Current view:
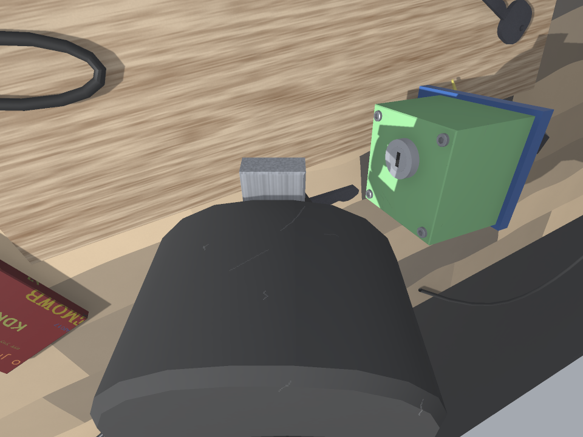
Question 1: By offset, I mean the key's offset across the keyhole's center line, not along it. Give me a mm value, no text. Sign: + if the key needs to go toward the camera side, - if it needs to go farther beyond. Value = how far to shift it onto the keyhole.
-3
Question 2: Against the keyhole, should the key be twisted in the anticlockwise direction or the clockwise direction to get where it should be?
anticlockwise
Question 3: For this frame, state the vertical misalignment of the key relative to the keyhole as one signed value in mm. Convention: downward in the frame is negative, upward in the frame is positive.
-11 mm
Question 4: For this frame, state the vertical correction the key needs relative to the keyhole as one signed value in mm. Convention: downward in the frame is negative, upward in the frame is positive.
+11 mm
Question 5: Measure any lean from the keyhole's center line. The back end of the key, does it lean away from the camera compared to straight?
No
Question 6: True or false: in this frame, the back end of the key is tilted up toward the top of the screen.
False
